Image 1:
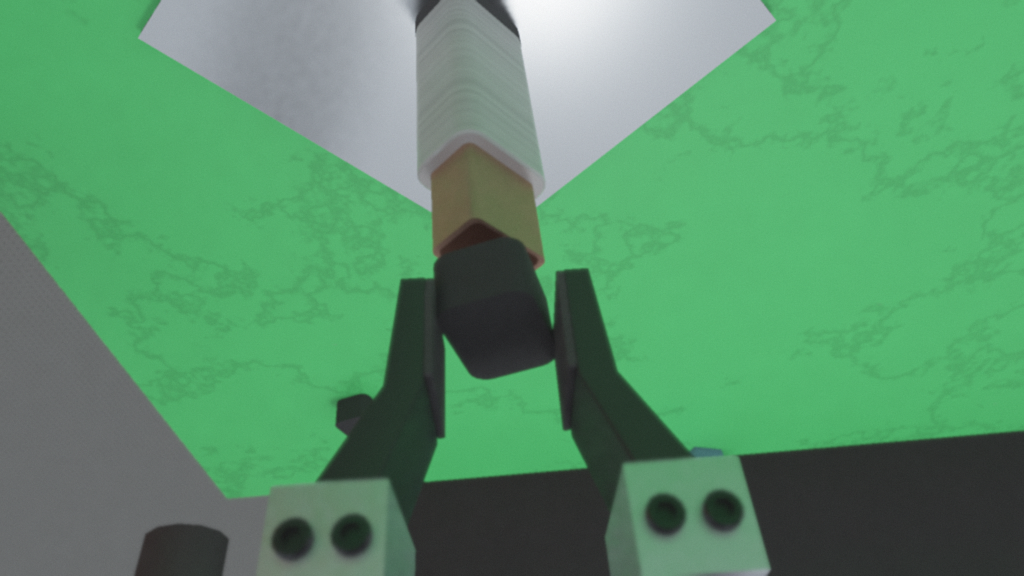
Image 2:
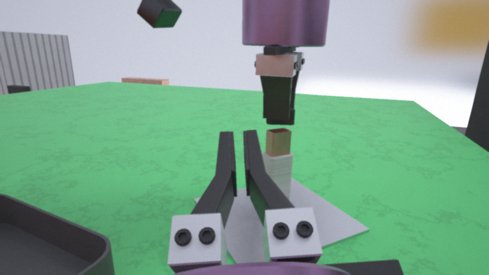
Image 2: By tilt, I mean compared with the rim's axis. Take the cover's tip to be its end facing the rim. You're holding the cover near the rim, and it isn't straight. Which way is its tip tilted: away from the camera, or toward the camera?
toward

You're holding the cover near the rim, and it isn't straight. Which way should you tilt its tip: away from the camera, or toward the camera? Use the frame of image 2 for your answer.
away

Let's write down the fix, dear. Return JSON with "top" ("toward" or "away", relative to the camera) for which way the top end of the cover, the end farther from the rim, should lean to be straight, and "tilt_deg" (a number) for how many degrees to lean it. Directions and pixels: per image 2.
{"top": "toward", "tilt_deg": 1.8}
